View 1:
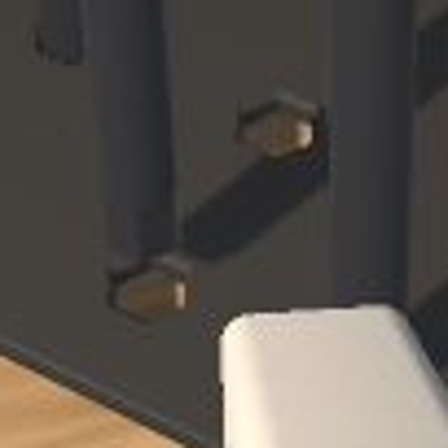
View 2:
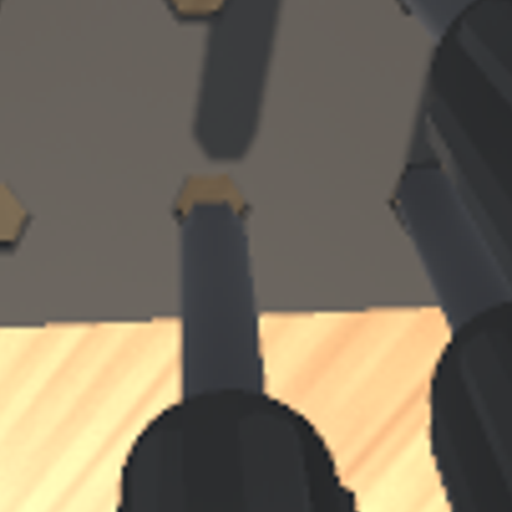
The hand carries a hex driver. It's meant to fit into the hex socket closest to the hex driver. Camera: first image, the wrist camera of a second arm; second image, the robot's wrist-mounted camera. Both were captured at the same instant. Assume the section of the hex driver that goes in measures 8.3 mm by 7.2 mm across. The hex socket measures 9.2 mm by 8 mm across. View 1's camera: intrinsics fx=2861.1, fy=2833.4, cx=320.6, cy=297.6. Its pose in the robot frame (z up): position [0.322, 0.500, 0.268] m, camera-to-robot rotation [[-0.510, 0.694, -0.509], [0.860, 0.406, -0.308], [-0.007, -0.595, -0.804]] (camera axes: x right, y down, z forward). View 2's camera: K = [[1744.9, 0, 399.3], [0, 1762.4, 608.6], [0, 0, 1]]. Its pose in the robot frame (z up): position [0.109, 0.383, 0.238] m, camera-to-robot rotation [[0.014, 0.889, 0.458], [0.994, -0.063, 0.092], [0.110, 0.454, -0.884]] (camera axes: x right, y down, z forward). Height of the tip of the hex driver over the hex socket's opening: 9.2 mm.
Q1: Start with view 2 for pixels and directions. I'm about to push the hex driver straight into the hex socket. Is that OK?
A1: Yes. It's lined up and straight, so slide it straight in.
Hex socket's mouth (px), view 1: (149, 285)
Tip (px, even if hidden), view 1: (143, 237)
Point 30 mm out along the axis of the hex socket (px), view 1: (133, 114)
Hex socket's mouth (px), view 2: (211, 208)
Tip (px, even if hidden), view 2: (212, 229)
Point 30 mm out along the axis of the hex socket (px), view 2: (215, 274)
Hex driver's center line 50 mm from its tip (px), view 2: (221, 361)
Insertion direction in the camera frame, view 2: [-0.11, -0.45, 0.88]
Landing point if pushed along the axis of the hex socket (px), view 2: (211, 210)
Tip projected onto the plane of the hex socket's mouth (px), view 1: (148, 287)

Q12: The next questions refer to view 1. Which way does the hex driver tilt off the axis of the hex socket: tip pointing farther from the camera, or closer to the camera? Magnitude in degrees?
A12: 0°

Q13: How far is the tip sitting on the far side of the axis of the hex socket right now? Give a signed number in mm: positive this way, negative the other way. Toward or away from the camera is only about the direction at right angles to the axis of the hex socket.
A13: -0.2
